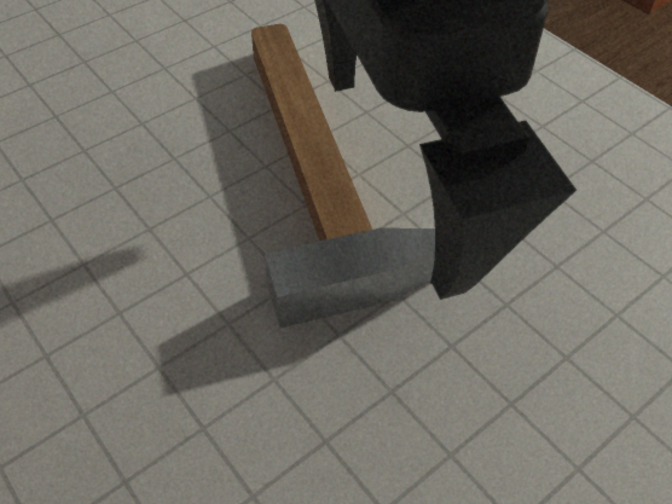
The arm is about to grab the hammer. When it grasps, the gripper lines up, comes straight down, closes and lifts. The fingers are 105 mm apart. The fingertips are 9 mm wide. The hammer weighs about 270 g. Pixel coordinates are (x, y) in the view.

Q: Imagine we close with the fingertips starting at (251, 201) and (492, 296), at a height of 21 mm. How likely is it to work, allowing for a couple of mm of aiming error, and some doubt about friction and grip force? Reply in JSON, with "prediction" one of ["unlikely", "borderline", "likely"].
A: {"prediction": "borderline"}
